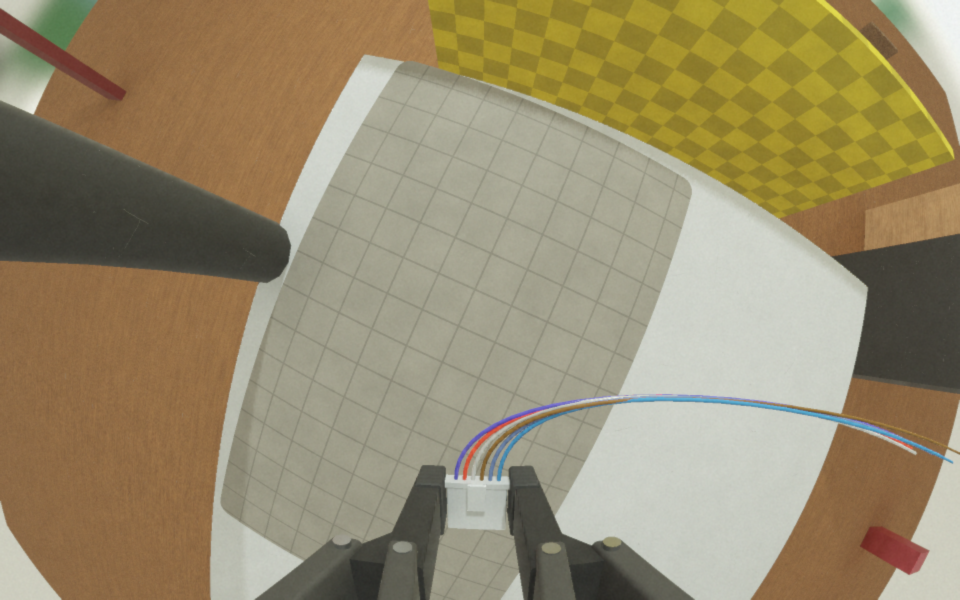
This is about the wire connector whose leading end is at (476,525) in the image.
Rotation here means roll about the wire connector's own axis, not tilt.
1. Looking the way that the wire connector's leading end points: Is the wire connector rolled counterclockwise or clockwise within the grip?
clockwise
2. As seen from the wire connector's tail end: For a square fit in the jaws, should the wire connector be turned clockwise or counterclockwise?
counterclockwise
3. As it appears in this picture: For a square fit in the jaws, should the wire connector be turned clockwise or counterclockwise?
counterclockwise
